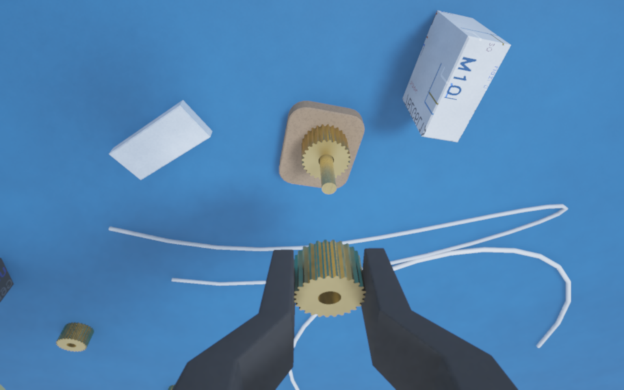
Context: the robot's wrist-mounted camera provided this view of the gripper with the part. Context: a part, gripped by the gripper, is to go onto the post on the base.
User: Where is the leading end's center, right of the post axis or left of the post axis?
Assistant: Left

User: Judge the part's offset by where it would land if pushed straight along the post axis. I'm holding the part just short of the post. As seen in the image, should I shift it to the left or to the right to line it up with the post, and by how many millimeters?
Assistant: To the right, 3.6 mm

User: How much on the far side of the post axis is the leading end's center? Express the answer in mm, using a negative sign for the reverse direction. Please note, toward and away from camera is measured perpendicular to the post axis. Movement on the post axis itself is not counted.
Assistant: 1.0

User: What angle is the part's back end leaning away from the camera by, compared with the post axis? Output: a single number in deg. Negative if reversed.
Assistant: 0.0

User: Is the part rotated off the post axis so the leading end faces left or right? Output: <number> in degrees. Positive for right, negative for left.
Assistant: 0.0
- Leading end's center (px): [326, 261]
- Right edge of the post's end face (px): [336, 187]
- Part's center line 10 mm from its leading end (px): [328, 285]
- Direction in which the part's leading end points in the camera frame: [-0.03, -0.65, 0.76]
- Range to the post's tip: 15.5 cm
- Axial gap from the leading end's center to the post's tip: 39.8 mm
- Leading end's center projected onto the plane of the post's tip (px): [321, 190]
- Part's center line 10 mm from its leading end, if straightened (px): [328, 285]
